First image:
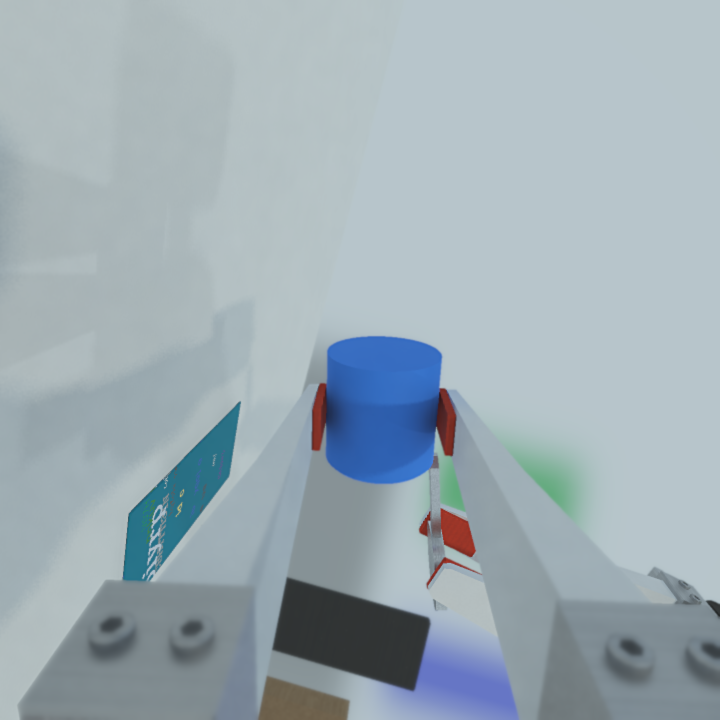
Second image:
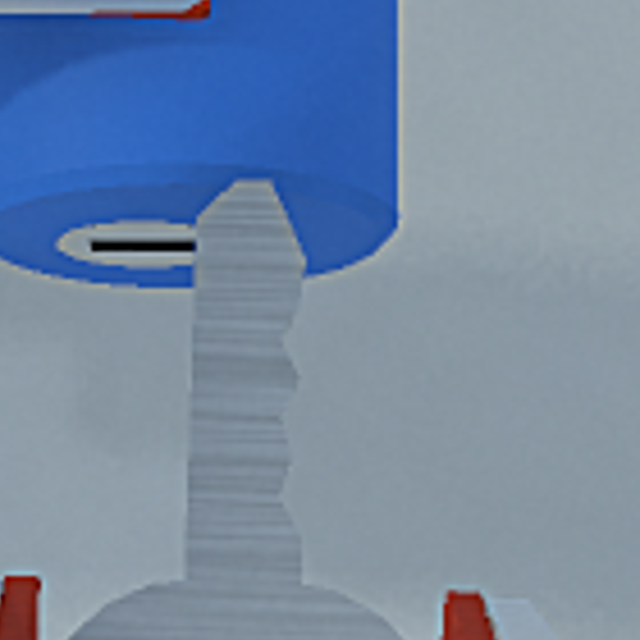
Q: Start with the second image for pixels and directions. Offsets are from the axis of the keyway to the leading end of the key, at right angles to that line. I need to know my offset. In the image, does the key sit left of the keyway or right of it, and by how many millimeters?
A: Right of it, 7.9 mm

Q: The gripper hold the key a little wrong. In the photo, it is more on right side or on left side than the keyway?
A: Right side

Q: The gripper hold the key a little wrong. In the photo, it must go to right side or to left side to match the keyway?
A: Left side

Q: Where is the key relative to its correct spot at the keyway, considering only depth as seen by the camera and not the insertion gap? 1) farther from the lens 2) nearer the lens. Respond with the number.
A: 2

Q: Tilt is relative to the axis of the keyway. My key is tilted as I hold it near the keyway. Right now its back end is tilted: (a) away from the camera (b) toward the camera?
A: b

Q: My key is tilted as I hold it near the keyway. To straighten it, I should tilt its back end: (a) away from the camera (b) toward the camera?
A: a

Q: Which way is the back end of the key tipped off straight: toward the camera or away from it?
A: The back end is tipped toward the camera.
